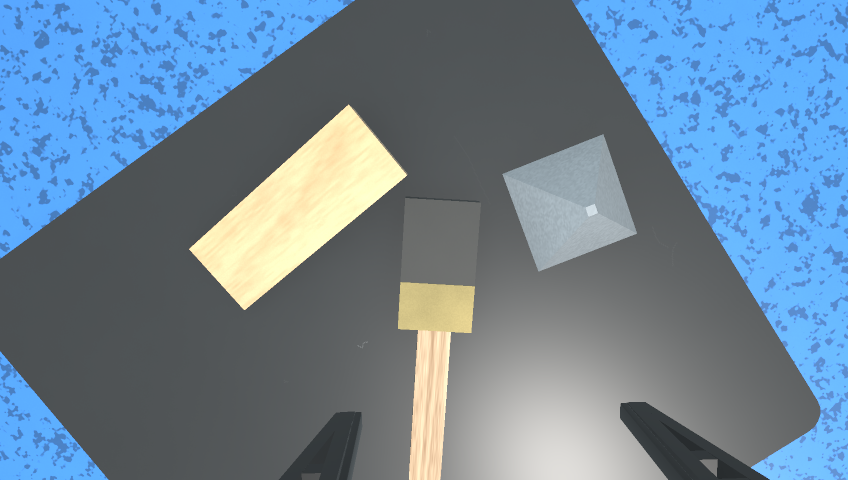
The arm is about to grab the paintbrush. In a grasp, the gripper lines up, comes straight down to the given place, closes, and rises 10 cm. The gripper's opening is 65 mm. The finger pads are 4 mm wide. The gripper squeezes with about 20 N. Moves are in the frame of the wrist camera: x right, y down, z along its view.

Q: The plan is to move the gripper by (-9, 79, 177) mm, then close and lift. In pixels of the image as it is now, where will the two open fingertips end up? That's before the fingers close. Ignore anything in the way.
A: (380, 456) and (493, 452)

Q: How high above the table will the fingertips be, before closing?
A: 7 mm

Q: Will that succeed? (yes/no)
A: yes

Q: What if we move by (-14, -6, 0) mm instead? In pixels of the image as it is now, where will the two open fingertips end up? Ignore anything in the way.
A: (305, 394) and (563, 385)

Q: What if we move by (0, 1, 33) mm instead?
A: (374, 388) and (582, 381)

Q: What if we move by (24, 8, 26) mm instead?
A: (452, 417) and (669, 410)

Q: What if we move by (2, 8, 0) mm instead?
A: (368, 450) and (625, 441)
